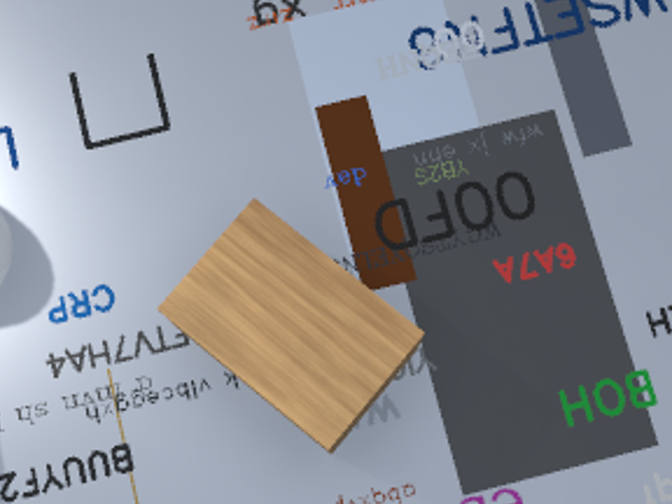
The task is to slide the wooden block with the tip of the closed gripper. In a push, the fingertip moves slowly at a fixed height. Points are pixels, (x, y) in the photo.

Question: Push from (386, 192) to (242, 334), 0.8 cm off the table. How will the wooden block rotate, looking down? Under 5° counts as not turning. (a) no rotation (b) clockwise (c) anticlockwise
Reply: c
